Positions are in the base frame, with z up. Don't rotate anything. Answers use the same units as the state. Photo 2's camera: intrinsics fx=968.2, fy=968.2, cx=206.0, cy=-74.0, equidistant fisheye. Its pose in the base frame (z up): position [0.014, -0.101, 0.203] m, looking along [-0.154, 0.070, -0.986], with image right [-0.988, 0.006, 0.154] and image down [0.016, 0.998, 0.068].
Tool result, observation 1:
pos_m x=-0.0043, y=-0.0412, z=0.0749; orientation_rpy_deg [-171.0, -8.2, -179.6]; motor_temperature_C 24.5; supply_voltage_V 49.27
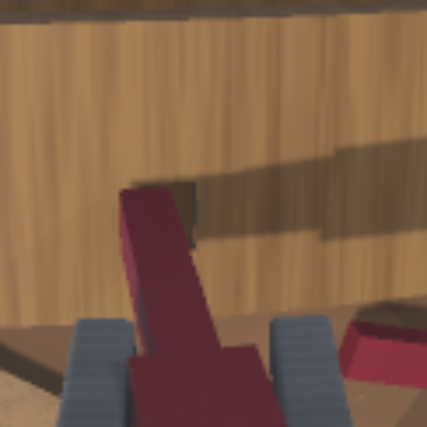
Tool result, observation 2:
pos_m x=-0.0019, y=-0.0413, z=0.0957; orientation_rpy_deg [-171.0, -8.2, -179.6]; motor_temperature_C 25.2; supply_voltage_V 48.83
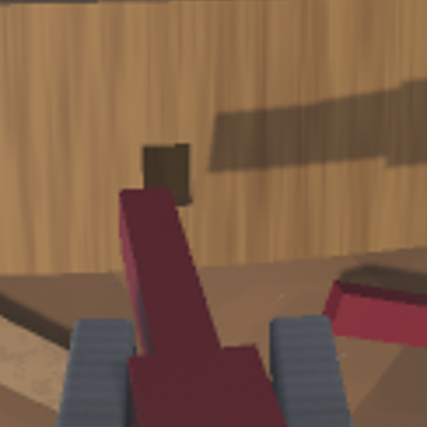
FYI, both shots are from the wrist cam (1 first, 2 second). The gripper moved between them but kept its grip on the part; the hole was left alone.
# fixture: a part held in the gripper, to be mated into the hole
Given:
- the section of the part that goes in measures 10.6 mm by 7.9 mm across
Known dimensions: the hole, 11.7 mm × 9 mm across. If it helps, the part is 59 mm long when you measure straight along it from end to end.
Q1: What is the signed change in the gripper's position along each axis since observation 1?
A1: x=0.0024, y=-0.0001, z=0.0208
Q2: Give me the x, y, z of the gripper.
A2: x=-0.0019, y=-0.0413, z=0.0957
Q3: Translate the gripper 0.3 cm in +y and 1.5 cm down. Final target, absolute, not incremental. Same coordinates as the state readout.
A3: x=-0.0019, y=-0.0383, z=0.0807
